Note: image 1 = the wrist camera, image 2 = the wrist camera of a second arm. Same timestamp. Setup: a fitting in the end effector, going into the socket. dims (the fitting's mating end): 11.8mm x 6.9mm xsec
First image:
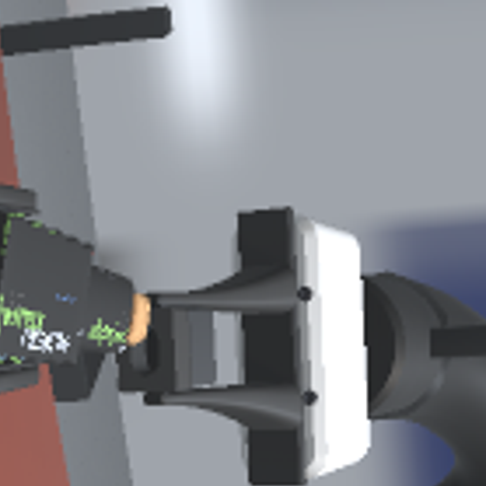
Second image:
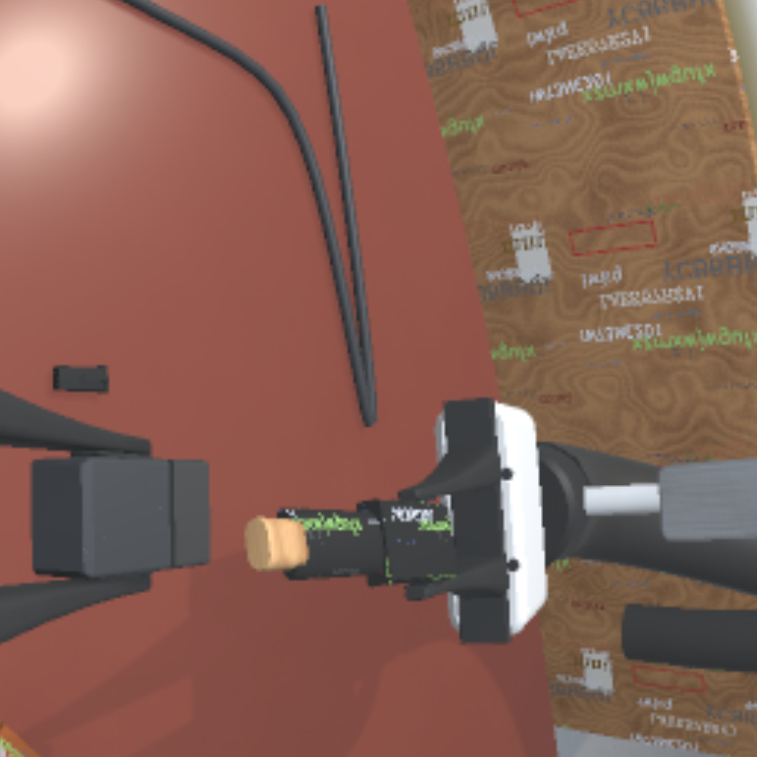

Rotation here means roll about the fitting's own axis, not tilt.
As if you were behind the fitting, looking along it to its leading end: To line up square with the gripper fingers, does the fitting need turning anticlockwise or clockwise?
Anticlockwise
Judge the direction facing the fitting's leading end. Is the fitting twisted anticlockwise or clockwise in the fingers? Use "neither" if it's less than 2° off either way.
Anticlockwise
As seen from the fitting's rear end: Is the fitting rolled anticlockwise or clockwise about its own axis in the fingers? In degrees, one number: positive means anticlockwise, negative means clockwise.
-8.3
